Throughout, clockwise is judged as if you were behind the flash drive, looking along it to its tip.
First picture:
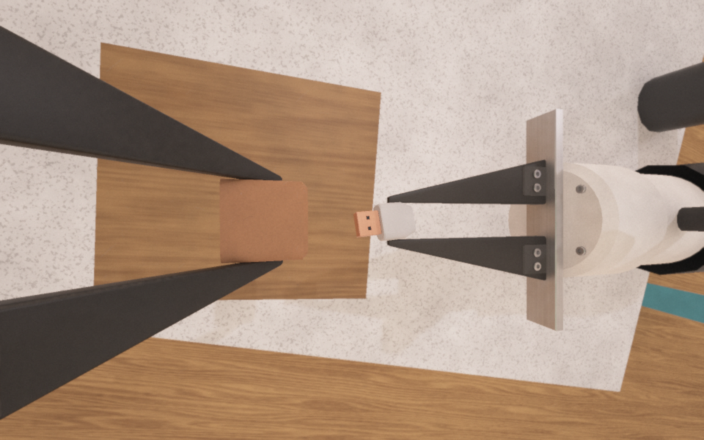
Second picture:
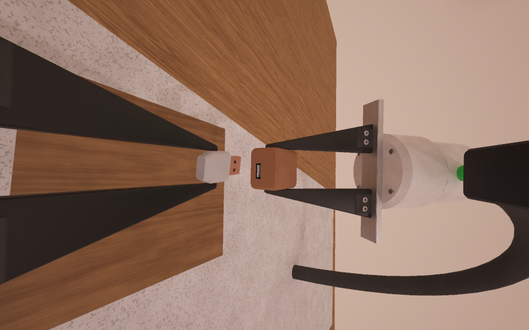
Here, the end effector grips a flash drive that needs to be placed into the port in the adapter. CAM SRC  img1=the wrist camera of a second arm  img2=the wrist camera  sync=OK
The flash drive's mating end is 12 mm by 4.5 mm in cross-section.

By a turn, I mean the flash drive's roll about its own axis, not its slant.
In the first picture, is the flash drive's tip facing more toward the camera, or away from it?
toward
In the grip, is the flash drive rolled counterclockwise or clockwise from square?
clockwise
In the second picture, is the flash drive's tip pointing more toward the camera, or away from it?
away
